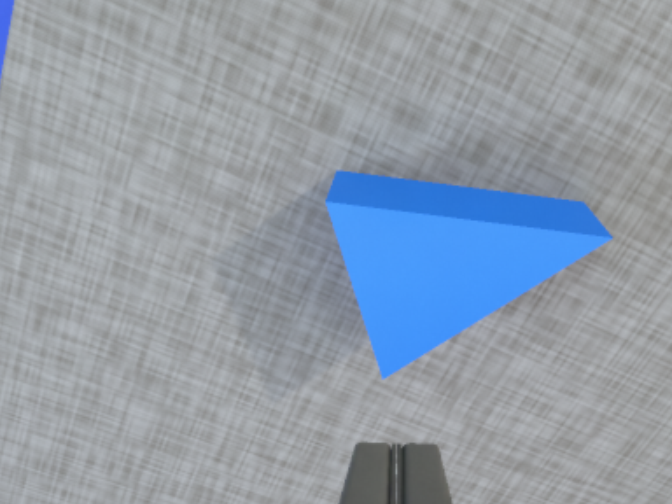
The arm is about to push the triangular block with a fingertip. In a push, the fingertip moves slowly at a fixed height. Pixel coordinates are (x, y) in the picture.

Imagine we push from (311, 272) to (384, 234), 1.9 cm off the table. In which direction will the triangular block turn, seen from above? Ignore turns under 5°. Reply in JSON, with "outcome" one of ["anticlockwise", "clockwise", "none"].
{"outcome": "clockwise"}

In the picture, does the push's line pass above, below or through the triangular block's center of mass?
Above it

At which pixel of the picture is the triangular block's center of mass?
(436, 256)

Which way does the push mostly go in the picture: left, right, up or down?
right
